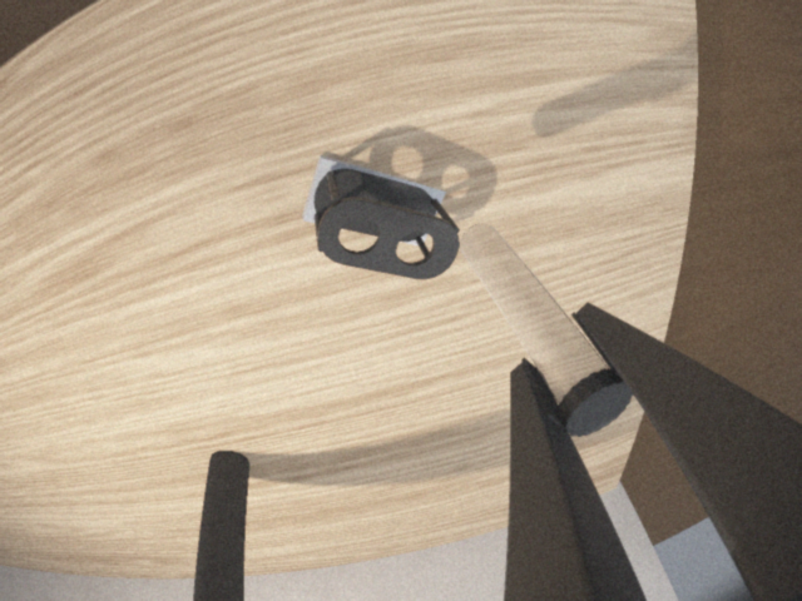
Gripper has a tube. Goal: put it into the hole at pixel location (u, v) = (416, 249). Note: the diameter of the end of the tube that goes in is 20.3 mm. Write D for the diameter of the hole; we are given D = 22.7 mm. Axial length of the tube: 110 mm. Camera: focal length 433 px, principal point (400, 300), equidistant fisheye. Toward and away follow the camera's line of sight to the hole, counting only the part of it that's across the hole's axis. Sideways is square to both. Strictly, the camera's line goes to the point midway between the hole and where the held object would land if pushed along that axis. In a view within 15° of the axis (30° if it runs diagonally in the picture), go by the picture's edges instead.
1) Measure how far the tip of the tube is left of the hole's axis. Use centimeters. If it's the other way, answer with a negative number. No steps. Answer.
-3.1
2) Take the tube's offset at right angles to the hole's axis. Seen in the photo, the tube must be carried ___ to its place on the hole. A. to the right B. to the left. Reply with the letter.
B
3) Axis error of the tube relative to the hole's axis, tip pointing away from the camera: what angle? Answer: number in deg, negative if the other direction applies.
0
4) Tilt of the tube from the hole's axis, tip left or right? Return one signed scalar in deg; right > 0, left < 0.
0
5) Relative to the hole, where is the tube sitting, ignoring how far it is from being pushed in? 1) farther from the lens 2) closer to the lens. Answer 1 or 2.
2
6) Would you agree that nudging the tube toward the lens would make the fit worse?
Yes
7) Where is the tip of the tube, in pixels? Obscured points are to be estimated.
(478, 240)
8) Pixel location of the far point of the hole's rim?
(425, 262)
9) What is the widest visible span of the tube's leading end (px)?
37 px
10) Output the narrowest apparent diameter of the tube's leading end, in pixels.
30 px
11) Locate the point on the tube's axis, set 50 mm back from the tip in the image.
(523, 299)
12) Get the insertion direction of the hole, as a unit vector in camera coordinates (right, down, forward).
[-0.22, -0.58, 0.78]
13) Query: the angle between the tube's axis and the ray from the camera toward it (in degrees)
37°
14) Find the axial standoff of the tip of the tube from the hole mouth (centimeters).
3.7 cm
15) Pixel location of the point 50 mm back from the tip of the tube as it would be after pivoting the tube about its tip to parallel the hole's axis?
(523, 299)
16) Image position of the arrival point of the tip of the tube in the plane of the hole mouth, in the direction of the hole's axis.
(454, 209)
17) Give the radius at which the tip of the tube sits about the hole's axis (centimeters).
3.2 cm
